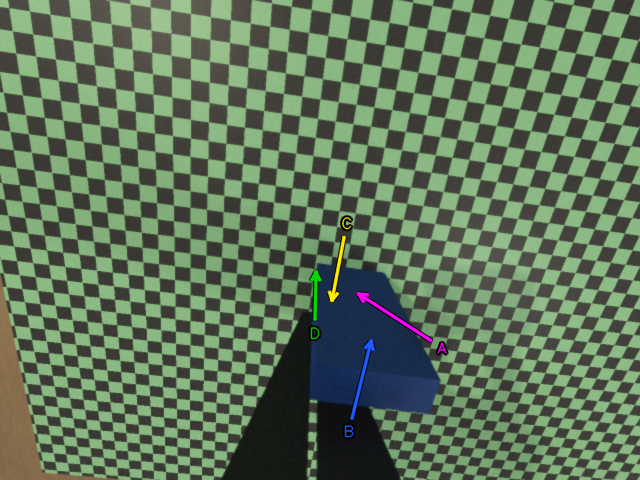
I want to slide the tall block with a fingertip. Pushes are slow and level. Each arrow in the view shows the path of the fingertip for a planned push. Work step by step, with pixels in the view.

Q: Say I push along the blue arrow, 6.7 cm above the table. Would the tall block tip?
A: Center of mass: [357, 317]
Path: [351, 418] to [371, 340]
The push is 6.7 cm up, and the edge of the base is 0.7 cm past the center of mass.
Tipping takes table friction over about 0.1, and most tables have more.
Answer: Yes.
